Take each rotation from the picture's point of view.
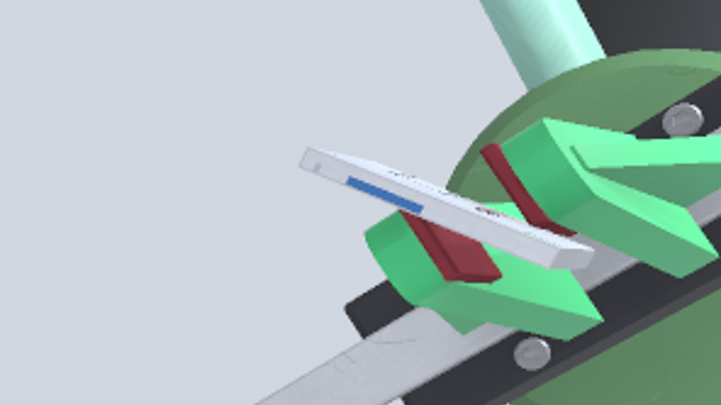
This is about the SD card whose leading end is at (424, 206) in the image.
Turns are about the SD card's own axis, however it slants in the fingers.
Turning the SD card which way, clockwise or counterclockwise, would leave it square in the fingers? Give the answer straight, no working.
clockwise
